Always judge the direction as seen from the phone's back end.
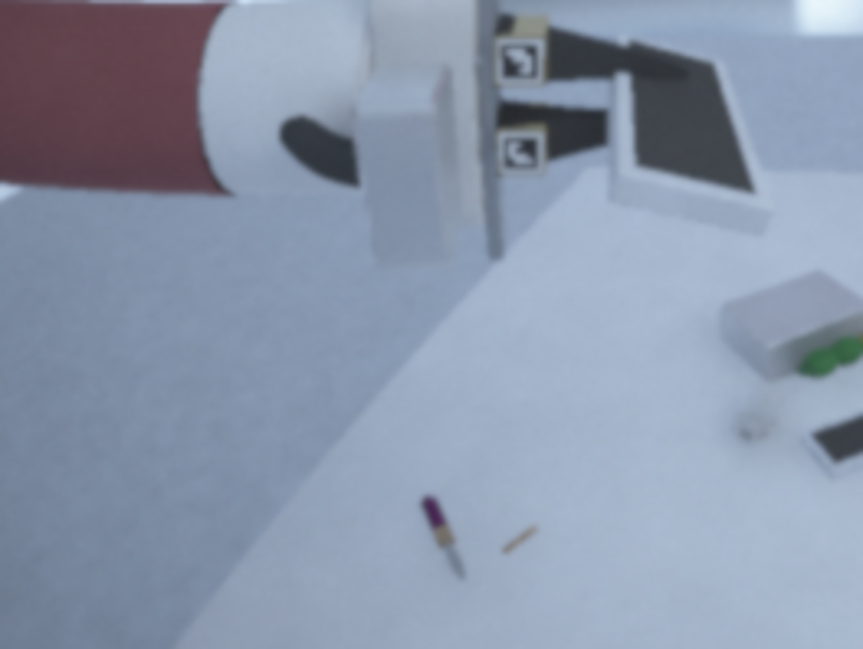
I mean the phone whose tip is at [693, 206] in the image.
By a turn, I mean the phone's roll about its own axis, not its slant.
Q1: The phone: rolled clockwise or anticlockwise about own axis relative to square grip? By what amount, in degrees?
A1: Anticlockwise, 14°
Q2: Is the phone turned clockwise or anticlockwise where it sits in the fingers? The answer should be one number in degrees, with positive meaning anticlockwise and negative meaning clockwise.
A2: +14
